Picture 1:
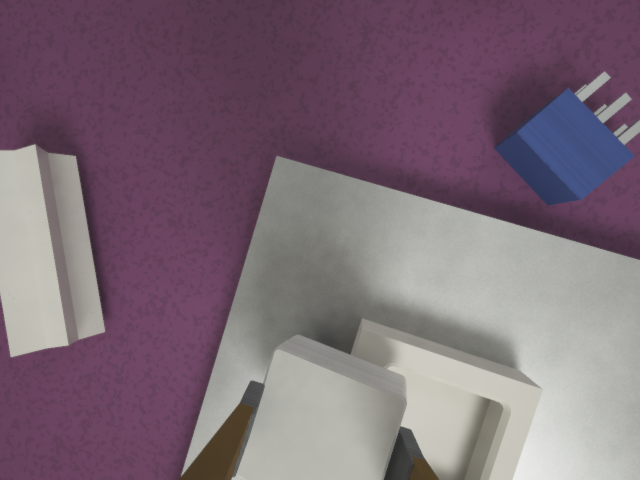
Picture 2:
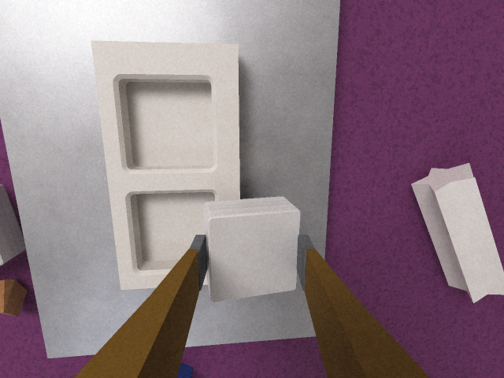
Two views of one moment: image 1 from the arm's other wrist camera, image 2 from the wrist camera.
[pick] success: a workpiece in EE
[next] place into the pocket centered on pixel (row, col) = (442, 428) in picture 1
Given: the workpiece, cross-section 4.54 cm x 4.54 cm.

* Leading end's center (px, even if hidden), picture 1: (331, 410)
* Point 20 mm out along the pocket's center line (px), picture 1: (440, 477)
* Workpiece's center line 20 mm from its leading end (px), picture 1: (319, 434)
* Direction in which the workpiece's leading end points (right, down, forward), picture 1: [0.23, 0.08, 0.97]
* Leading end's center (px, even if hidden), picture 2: (245, 236)
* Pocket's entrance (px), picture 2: (174, 233)
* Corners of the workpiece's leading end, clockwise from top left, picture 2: (204, 202), (283, 197), (280, 266), (207, 276)
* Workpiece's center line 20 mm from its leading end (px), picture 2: (254, 253)
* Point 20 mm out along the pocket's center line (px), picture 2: (168, 248)
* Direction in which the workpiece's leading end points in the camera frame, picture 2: [-0.24, -0.27, 0.93]
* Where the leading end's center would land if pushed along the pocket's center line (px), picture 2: (244, 232)
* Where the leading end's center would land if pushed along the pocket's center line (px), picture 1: (332, 403)
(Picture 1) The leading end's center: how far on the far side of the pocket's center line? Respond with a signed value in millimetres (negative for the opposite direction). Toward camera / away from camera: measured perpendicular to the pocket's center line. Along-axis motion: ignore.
-17.1
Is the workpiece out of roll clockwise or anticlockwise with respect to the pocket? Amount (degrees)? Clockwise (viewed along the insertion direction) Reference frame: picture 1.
0°
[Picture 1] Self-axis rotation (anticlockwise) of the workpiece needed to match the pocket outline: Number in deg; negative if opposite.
0
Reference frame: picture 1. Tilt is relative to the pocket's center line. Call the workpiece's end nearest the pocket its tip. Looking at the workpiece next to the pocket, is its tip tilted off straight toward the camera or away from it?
Its tip is tilted off away from the camera.
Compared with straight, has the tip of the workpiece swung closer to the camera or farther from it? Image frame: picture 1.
farther
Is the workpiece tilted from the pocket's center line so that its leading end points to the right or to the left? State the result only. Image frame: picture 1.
Right
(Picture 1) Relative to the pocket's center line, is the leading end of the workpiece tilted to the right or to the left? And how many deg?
Right, 6°
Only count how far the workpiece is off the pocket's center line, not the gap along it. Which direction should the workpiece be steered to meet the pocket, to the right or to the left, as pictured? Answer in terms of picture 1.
It should be steered to the right.
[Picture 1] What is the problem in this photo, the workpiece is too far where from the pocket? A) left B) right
A
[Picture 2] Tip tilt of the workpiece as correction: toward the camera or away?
As correction, the tip should be tilted 2° away from the camera.
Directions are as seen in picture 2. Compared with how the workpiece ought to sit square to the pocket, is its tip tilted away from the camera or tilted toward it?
Toward it
